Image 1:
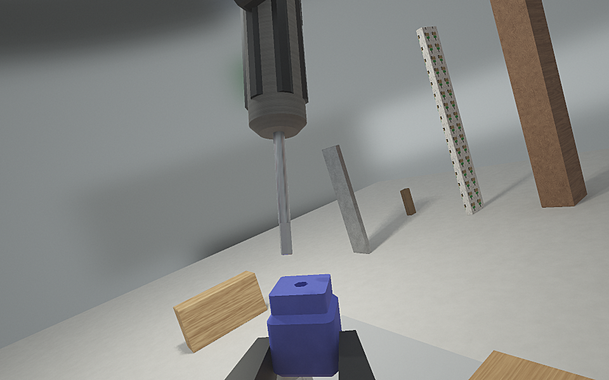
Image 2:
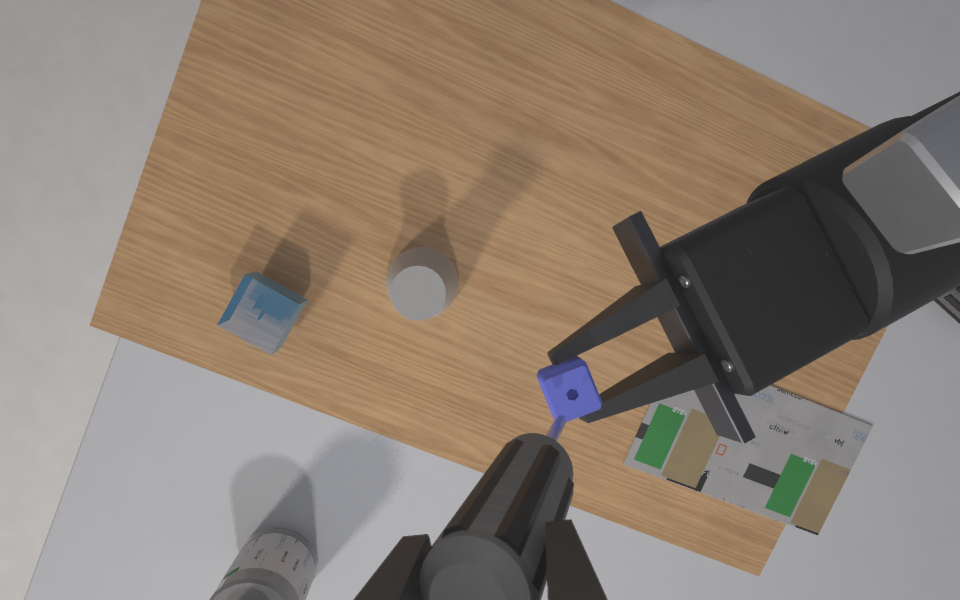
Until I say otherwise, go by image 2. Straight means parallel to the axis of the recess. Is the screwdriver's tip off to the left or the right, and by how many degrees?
The right, 14°
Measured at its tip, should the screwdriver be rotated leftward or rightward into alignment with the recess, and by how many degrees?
Leftward, 14°
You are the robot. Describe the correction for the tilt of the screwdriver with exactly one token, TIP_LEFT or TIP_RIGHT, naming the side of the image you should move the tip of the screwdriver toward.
TIP_LEFT
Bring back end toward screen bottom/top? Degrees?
Toward screen top, 6°
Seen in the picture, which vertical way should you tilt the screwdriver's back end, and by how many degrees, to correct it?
Up, 6°
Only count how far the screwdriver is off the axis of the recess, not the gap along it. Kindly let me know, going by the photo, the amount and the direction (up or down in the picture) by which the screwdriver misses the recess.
Down, 7.3 mm
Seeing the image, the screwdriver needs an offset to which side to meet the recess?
The right
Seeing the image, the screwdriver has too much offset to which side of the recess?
The left
